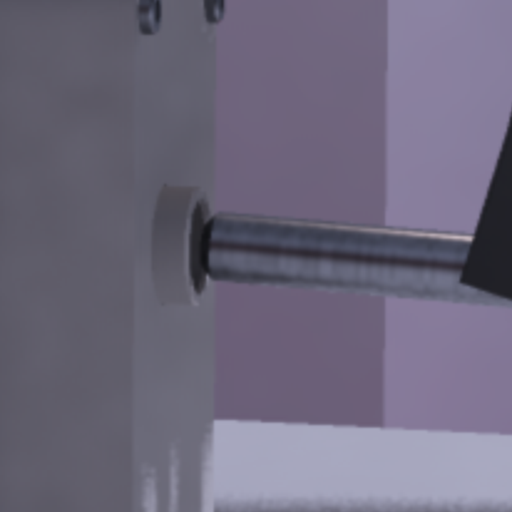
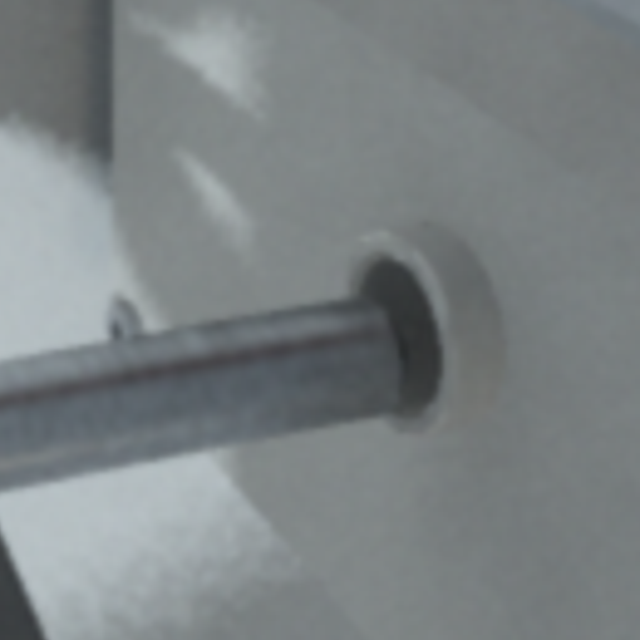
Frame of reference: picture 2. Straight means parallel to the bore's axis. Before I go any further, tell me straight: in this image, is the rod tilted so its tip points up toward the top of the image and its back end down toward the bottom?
No
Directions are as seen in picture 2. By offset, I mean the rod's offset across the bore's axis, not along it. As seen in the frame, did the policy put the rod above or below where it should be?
Below
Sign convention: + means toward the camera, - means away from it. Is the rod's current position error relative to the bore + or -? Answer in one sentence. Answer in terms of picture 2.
The error is -.
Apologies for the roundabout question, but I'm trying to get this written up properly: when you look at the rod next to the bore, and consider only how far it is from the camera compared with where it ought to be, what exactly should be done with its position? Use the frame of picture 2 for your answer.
Move it closer to the camera
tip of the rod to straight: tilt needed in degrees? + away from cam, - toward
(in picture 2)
+2.9°
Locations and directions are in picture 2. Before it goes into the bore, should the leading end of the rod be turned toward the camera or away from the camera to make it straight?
away
